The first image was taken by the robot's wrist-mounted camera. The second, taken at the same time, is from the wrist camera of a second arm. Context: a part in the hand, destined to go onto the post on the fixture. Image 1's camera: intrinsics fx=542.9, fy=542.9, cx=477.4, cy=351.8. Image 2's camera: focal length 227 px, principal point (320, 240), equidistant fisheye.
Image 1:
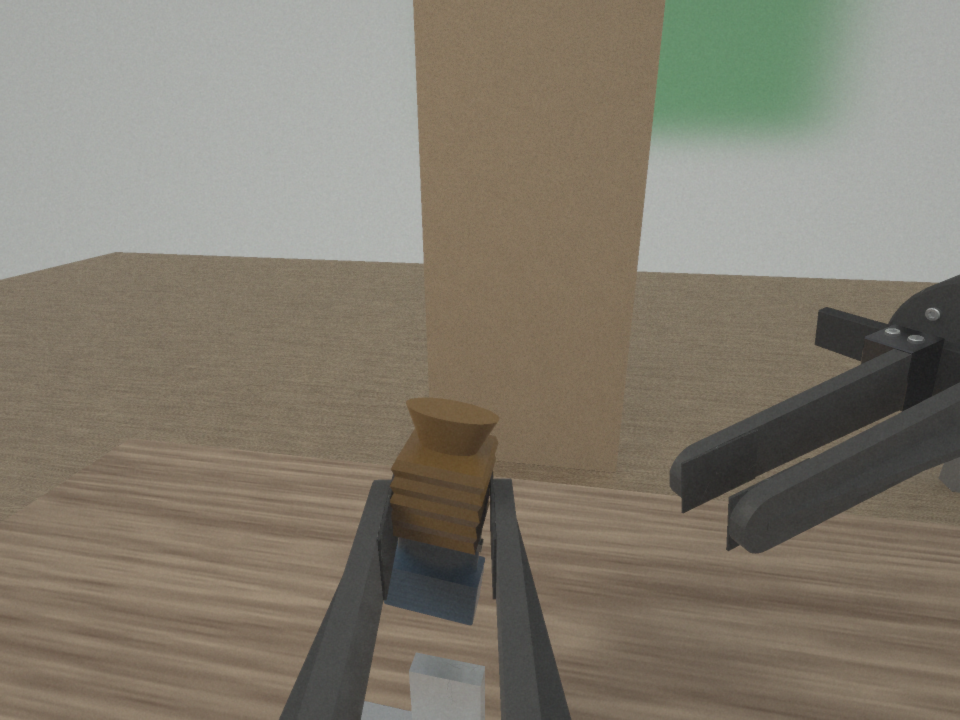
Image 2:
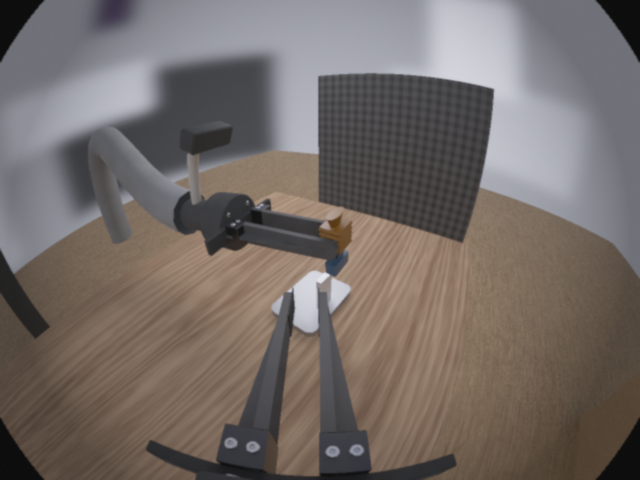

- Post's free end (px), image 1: (447, 668)
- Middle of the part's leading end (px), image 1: (432, 599)
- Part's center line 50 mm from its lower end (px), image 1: (447, 461)
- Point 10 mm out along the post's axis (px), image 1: (446, 643)
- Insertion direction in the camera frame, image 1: [0.00, 0.93, 0.37]
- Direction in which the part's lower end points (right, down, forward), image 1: [-0.11, 0.91, 0.39]
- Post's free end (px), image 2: (324, 276)
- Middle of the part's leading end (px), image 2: (337, 267)
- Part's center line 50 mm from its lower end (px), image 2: (335, 227)
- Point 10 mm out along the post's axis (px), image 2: (324, 269)
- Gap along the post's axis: 13 mm
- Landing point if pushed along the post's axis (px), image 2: (336, 276)
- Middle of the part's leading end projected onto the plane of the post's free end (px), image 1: (434, 632)
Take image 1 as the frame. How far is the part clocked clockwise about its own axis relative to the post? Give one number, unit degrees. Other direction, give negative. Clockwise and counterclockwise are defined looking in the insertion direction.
-1
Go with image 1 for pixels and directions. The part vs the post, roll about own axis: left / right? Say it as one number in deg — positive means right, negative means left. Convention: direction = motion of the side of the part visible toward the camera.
1
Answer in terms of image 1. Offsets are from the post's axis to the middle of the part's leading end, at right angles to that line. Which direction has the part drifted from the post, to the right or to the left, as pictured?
It has drifted to the left.
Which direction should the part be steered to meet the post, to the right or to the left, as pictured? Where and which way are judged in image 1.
It should be steered to the right.
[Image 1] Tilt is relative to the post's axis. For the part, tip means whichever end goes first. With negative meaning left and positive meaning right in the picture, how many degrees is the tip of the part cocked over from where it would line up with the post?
-6°
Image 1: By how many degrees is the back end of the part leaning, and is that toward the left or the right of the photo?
6°, toward the right.
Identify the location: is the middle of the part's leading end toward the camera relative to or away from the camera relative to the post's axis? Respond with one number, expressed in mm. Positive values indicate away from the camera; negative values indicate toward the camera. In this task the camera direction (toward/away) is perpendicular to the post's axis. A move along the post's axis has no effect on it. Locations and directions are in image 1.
13
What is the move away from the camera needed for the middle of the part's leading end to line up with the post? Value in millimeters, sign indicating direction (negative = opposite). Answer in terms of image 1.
-13
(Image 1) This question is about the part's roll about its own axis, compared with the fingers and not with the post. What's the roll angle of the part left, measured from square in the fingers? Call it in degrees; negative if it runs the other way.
12
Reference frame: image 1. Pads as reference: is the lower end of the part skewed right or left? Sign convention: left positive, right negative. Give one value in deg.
7
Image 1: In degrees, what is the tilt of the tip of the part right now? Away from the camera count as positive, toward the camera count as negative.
+2°
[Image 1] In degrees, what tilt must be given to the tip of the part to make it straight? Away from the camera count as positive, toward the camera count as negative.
-2°
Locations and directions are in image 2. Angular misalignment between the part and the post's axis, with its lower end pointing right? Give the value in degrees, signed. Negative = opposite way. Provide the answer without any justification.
4
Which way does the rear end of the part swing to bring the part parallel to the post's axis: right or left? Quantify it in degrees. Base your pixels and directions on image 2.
Right, 4 deg
